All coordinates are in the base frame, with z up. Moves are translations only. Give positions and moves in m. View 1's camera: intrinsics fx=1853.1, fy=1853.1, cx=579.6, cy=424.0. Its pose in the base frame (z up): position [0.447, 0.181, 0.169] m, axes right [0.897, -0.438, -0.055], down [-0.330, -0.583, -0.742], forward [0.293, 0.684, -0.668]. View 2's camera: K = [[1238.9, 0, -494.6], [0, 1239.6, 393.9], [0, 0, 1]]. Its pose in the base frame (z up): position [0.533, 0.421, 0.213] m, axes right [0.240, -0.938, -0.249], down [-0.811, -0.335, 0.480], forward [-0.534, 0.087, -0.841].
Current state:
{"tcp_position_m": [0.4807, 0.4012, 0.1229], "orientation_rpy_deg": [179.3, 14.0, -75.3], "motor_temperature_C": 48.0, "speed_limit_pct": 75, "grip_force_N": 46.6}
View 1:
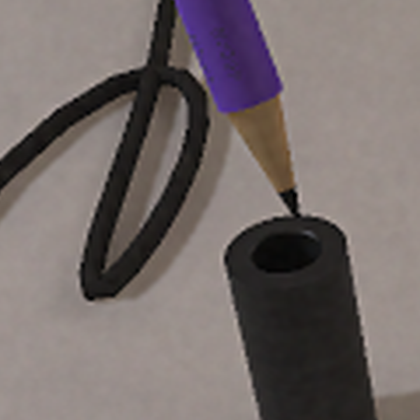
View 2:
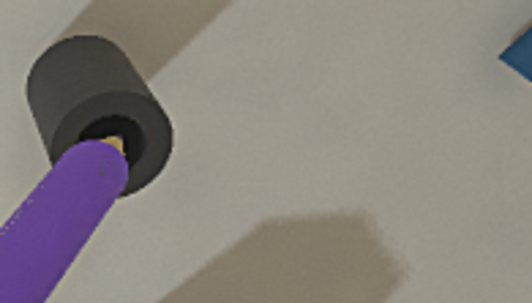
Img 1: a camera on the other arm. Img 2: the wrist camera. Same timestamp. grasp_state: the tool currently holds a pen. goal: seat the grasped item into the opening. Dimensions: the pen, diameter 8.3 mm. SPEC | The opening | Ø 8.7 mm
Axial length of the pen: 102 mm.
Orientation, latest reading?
[179.3, 14.0, -75.3]

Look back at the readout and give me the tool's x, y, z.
[0.4807, 0.4012, 0.1229]

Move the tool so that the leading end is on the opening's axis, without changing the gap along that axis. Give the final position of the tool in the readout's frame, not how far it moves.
[0.4783, 0.4005, 0.1229]
